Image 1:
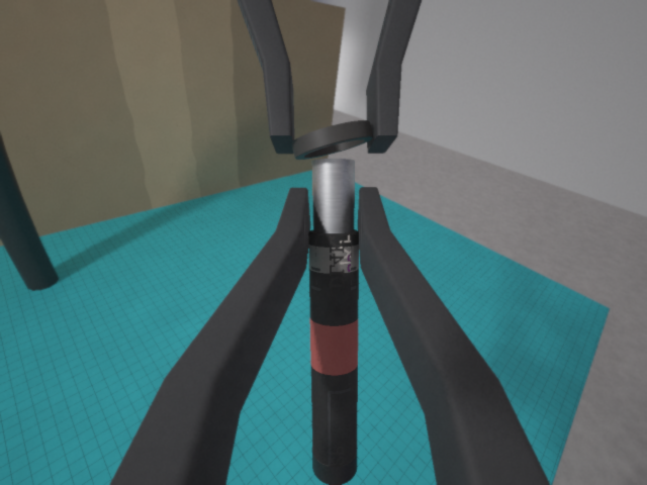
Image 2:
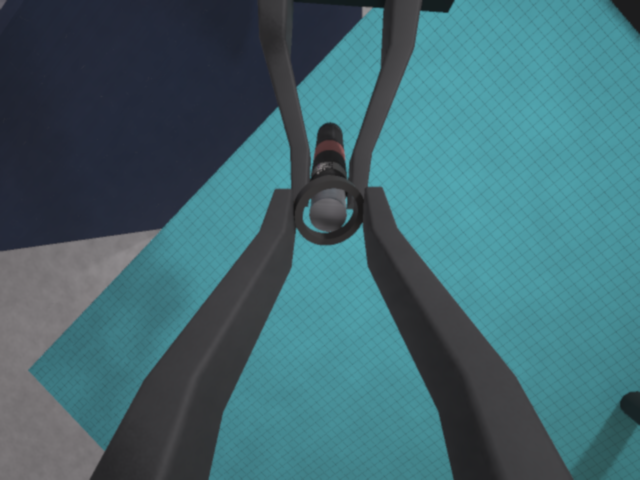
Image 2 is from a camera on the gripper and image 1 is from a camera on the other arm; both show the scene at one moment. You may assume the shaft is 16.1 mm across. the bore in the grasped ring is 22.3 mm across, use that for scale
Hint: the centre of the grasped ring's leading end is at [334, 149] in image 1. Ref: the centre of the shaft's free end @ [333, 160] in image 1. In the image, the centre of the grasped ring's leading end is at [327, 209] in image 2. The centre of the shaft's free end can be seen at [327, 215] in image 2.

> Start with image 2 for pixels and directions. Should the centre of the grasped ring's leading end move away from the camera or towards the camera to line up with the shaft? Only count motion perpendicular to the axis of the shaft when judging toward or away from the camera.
away

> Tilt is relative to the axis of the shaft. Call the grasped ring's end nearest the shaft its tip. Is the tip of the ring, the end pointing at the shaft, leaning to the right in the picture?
No
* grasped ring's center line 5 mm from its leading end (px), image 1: [330, 134]
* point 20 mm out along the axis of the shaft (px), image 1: [333, 104]
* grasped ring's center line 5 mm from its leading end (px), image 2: [330, 214]
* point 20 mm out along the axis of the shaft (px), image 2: [327, 241]
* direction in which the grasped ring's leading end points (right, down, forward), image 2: [-0.23, -0.54, 0.81]
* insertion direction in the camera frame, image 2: [0.01, -0.55, 0.83]
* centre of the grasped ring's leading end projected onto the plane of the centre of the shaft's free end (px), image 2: [327, 205]
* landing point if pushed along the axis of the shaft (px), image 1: [334, 159]

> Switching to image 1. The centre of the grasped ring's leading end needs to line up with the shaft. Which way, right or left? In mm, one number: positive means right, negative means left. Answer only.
0

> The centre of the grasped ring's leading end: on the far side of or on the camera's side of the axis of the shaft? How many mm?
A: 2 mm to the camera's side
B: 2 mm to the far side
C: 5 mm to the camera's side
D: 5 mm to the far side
C
